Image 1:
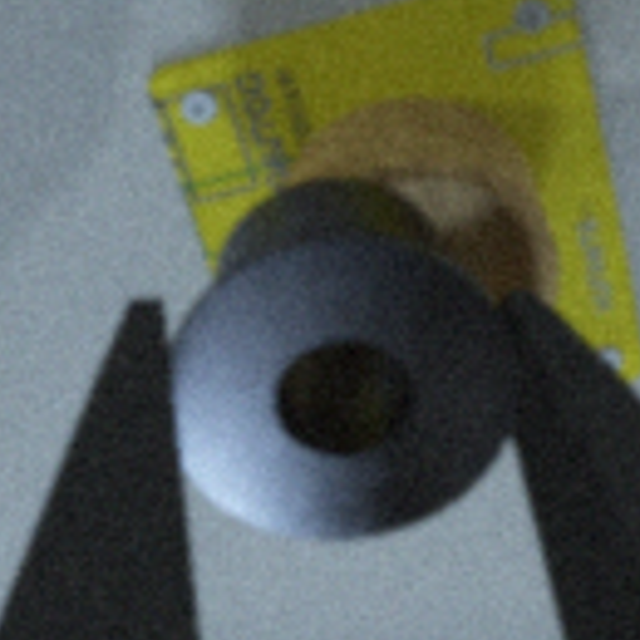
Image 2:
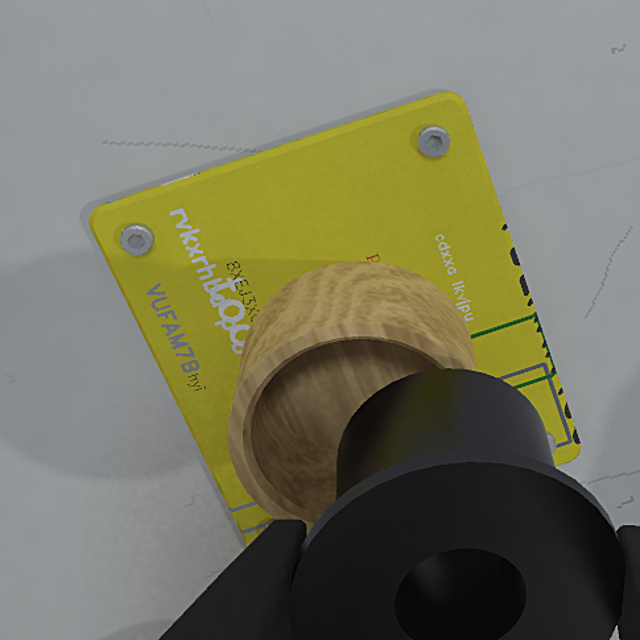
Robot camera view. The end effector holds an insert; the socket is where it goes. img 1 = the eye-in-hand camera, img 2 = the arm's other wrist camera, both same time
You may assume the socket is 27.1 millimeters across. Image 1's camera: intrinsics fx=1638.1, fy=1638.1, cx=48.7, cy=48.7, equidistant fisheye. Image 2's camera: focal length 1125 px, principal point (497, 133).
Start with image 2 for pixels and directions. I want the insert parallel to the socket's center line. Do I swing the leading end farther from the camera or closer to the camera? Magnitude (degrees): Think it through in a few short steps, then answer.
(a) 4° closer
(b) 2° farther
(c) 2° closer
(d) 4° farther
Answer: Leading end at (443, 458)
20 mm back along its center line: (457, 574)
If it were straight, that would be at (456, 570)
The difference has a component of 4.4 px farther from the camera
At about 7.33 px/mm, that's 4.4 / 7.33 = 0.6 mm
Its back end leans asin(0.6 / 20) = 2° that way, so its leading end points closer to the camera
=> b
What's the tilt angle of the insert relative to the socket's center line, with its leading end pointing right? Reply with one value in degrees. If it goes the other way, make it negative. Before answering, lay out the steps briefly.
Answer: Leading end at (443, 458)
20 mm back along its center line: (457, 574)
If it were straight, that would be at (456, 570)
The difference has a component of 1.6 px right
At about 9.14 px/mm, that's 1.6 / 9.14 = 0.2 mm
Its back end leans asin(0.2 / 20) = 1° that way, so its leading end points left
=> -1
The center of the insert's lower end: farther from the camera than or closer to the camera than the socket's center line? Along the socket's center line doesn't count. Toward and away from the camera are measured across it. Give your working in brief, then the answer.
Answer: Image 2: leading end at (443, 458), socket at (358, 436)
Image 1: leading end at (332, 283), socket at (421, 286)
Let g be the gap along the axis, d the offset away from image 2's camera, and s the offset to the right in image 2
s ≈ 10.5 mm
In image 2 it looks 3.0 mm out along the axis: 0.57 g + 0.82 d - 0.05 s = 3.0
In image 1 it looks -2.3 mm out along the axis: 0.53 g - 0.83 d - 0.19 s = -2.3
Solving: g = 2.9 mm, d = 2.2 mm
=> farther
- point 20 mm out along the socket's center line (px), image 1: (440, 385)
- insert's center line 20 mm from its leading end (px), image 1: (341, 379)
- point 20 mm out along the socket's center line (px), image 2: (358, 543)
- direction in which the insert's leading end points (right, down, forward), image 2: [-0.12, -0.37, 0.92]
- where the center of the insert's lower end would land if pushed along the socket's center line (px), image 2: (442, 444)
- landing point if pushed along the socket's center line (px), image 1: (331, 270)
